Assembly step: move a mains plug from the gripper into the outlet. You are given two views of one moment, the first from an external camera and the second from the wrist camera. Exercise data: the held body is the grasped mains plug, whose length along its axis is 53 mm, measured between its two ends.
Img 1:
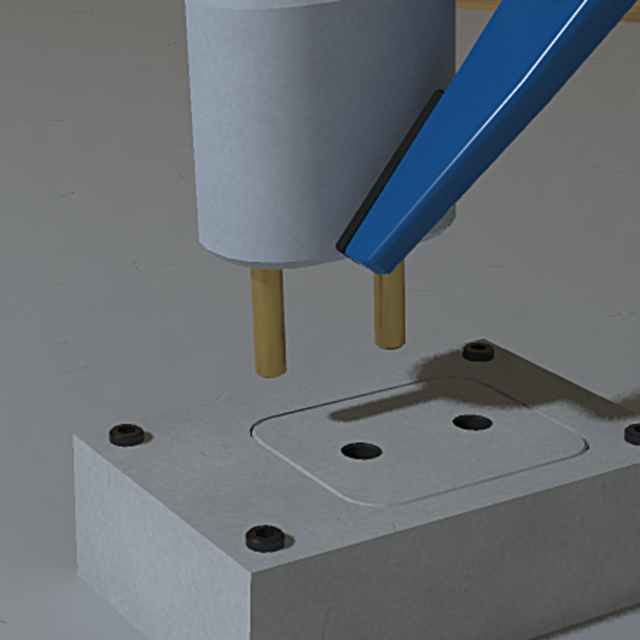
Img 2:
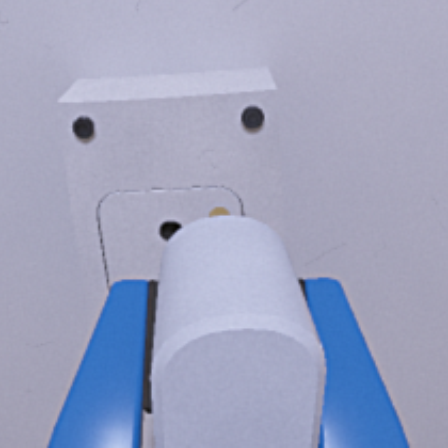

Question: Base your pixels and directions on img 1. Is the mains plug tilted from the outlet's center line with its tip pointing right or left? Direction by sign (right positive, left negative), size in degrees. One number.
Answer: 3.4

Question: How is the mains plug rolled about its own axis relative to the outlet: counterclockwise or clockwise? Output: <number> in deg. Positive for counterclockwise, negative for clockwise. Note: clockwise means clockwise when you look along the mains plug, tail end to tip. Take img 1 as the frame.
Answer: -4.4

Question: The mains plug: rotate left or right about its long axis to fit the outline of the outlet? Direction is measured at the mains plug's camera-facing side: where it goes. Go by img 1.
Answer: Right

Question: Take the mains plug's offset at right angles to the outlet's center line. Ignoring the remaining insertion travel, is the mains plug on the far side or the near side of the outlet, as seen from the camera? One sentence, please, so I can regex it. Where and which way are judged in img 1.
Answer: It is on the far side.

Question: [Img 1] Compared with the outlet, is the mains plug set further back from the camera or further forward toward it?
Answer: Further back
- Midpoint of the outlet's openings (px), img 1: [418, 436]
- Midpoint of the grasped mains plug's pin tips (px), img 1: [331, 359]
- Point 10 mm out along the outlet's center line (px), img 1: [421, 369]
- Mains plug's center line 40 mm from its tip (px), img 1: [322, 73]
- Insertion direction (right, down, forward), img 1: [0.01, 0.91, 0.41]
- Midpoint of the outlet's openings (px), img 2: [175, 267]
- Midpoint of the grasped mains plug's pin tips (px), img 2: [219, 255]
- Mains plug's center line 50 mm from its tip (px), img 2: [237, 410]
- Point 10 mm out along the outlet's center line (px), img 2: [173, 290]
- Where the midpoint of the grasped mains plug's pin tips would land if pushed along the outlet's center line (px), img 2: [218, 235]
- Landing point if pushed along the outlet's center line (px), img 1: [329, 421]

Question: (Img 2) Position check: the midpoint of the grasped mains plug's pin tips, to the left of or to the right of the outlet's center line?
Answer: Right
